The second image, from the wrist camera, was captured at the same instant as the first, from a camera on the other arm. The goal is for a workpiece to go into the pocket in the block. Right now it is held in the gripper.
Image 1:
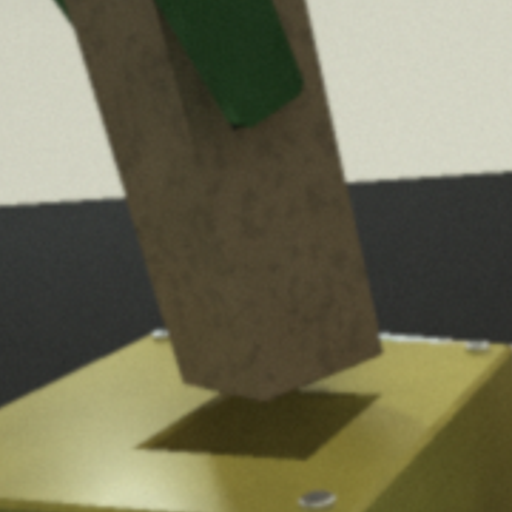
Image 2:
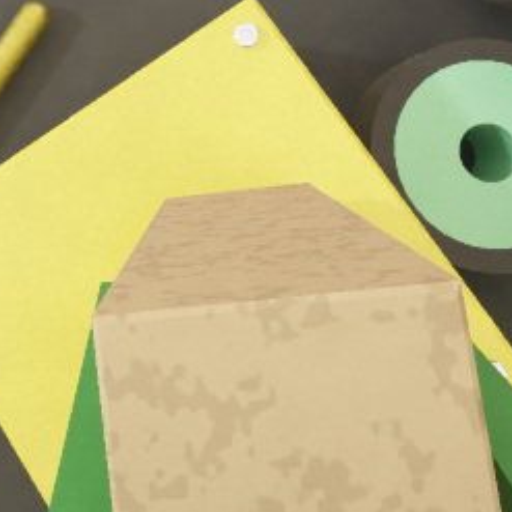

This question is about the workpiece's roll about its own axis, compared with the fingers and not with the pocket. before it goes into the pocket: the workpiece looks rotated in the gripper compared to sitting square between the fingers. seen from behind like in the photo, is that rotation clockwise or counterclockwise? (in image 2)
counterclockwise
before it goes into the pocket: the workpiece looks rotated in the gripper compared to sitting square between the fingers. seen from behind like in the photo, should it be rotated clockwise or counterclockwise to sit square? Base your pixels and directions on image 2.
clockwise
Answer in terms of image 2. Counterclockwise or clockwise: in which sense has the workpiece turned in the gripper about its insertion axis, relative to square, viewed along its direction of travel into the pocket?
Counterclockwise
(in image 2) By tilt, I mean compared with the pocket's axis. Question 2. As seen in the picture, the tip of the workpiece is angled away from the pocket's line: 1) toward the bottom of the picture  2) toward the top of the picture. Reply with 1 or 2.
2
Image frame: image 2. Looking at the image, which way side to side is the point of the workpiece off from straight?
Right
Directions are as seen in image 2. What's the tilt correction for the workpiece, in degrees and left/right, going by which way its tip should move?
4° left
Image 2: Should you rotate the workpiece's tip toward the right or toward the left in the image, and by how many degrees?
Toward the left, 4°
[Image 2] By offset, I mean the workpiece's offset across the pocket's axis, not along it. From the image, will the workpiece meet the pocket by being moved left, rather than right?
No
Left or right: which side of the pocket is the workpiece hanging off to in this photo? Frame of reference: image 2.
left
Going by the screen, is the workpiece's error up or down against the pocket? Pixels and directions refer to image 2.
The error is up on the screen.
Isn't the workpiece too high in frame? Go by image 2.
Yes
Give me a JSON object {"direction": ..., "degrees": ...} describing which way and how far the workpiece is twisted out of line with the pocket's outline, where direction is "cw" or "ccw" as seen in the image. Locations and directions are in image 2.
{"direction": "cw", "degrees": 27}
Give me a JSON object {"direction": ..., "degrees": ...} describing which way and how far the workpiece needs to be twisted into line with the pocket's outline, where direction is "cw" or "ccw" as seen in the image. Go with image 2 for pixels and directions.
{"direction": "ccw", "degrees": 27}
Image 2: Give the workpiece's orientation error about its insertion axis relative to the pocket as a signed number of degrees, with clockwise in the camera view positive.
27°
